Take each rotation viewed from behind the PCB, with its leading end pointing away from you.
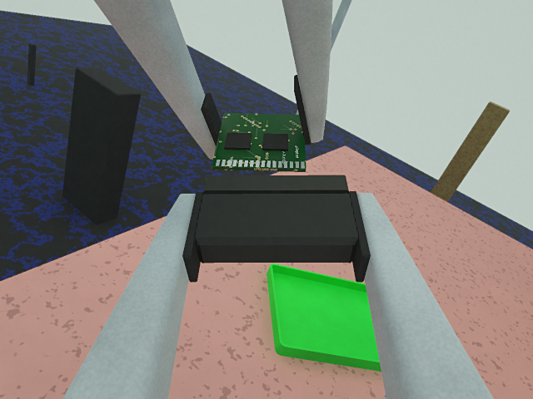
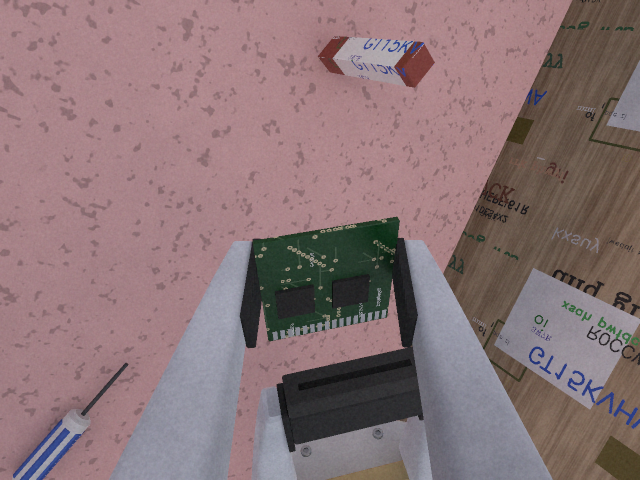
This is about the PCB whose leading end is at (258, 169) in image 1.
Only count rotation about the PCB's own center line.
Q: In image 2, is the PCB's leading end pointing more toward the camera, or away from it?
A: Away

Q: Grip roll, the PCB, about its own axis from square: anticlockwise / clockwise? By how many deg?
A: Anticlockwise, 14 degrees

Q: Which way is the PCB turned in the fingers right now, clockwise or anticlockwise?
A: Anticlockwise
